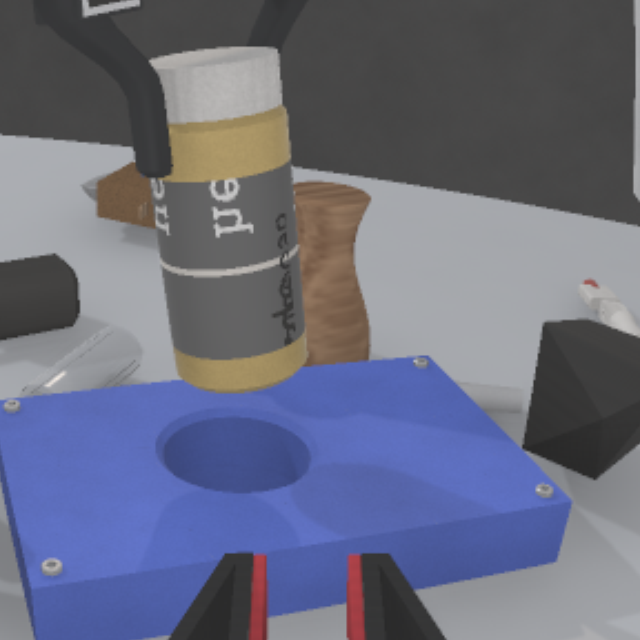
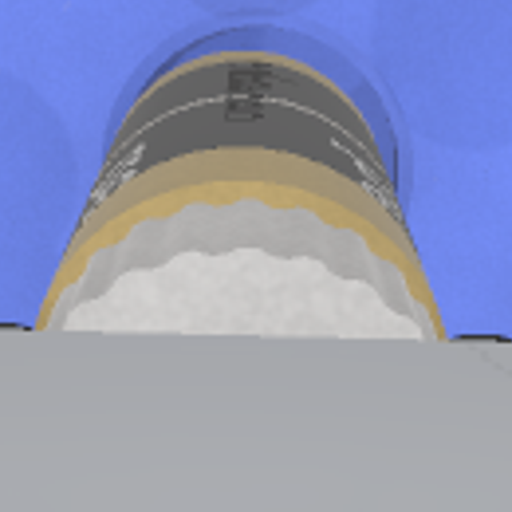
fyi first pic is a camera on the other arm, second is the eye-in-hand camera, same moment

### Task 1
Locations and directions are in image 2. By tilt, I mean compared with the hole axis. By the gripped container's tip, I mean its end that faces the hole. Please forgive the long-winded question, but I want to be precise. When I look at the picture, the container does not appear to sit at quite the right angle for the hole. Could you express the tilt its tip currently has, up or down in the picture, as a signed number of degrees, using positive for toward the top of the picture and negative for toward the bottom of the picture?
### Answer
+8°
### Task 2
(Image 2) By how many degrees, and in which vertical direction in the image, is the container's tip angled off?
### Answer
8° up
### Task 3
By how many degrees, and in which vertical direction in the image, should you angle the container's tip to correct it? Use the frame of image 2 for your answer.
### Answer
8° down
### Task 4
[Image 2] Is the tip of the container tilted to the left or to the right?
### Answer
The tip is tilted to the left.
